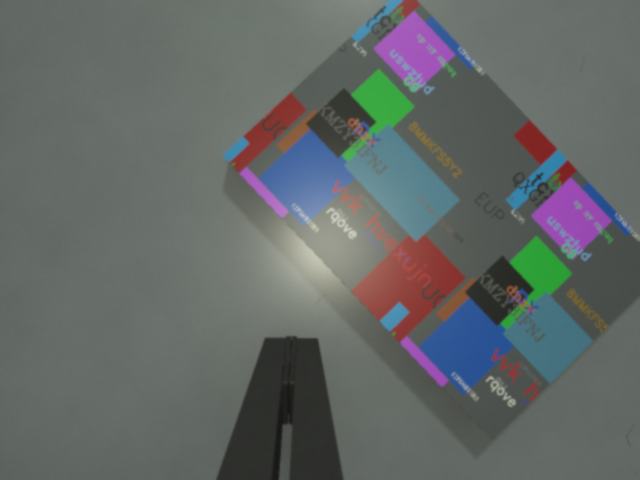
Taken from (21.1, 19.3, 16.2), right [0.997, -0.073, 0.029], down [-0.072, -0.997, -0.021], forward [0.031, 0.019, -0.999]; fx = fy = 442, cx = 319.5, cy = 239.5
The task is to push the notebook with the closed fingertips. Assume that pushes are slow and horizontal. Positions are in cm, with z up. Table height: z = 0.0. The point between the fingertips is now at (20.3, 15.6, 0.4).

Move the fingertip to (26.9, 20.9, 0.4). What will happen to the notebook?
It slides along with almost no turn.

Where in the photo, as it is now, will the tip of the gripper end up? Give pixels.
(463, 192)

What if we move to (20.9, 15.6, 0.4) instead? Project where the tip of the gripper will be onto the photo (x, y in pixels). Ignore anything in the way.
(309, 353)

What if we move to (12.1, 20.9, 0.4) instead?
(47, 221)
